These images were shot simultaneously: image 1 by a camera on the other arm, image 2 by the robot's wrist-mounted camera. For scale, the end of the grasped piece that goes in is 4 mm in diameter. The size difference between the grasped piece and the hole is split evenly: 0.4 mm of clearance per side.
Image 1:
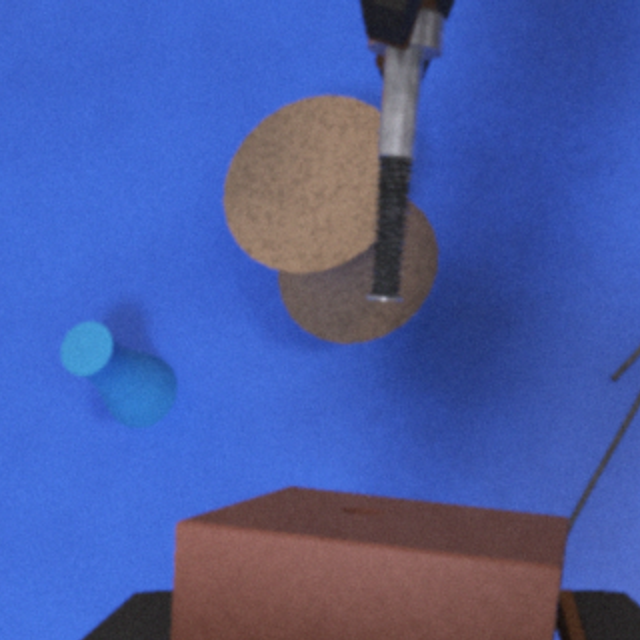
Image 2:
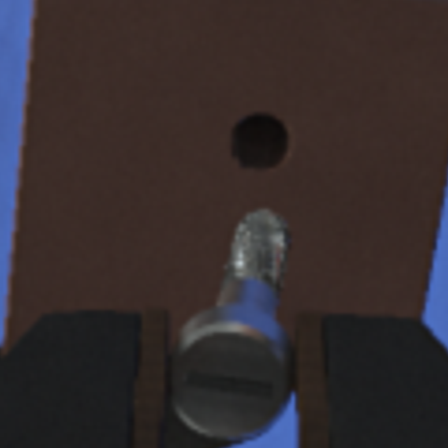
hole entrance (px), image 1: (363, 511)
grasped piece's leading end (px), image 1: (384, 299)
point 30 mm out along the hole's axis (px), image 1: (386, 228)
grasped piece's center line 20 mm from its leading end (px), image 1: (401, 92)
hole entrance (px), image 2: (261, 142)
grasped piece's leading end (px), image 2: (263, 235)
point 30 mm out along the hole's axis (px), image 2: (265, 263)
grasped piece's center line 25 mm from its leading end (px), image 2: (231, 371)
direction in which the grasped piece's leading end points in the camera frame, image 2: [0.08, -0.38, 0.92]
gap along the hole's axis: 22.8 mm
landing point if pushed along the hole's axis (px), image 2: (261, 147)
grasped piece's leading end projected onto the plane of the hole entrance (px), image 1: (366, 511)
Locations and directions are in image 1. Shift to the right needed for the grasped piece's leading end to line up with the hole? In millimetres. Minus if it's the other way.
-0.4
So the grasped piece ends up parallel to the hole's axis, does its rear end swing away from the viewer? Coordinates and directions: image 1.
yes
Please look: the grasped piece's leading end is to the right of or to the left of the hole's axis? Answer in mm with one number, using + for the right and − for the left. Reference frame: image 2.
0.0
